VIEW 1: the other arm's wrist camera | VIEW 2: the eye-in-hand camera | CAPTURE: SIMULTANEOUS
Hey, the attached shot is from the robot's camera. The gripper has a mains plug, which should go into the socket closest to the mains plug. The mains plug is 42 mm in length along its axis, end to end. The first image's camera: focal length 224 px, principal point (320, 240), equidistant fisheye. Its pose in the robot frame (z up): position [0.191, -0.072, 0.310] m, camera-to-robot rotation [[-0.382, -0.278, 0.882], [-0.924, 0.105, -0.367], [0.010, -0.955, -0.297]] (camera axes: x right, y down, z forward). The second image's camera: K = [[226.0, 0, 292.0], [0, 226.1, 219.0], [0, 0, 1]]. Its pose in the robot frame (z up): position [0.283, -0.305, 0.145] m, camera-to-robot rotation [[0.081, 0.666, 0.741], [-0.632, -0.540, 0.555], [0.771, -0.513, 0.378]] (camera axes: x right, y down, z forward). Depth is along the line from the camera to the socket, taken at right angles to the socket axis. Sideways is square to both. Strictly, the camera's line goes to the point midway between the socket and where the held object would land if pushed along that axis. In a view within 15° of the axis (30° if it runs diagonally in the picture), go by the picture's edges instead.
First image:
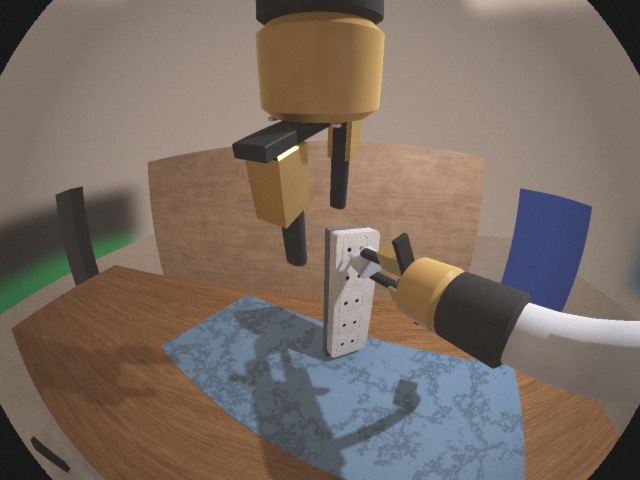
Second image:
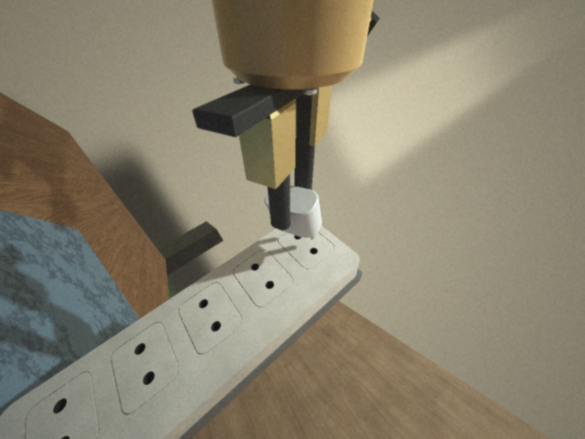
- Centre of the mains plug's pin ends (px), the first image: (355, 251)
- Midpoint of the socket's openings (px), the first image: (355, 248)
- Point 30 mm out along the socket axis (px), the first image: (368, 256)
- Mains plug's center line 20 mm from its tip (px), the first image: (363, 258)
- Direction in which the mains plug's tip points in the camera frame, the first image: [-0.37, -0.41, 0.83]
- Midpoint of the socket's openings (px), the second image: (305, 243)
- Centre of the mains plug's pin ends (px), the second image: (301, 234)
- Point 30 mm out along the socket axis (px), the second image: (303, 218)
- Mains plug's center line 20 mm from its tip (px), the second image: (296, 218)
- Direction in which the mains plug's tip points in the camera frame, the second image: [0.19, 0.59, 0.78]
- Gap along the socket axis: 7.6 mm
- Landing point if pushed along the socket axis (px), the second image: (301, 239)
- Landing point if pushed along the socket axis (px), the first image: (352, 249)

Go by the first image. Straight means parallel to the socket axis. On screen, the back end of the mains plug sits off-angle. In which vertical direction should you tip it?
Up

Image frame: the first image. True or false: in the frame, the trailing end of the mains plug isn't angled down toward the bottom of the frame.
False

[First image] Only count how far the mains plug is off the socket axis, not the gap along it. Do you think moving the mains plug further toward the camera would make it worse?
Yes

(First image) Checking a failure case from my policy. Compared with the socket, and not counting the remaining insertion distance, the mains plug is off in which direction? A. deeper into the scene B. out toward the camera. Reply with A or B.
B

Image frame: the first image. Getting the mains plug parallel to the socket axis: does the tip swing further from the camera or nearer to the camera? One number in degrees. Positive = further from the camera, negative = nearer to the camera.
4

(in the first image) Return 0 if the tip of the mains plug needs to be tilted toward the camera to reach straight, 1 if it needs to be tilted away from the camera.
1

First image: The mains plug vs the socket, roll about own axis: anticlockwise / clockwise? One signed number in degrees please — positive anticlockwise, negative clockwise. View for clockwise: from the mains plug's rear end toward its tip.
24

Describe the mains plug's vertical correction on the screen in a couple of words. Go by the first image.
Move it up

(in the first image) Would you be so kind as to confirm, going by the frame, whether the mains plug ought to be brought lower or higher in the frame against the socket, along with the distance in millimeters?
Higher, 2.7 mm

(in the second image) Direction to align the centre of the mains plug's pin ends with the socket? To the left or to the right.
Right

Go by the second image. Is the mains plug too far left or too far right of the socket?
left
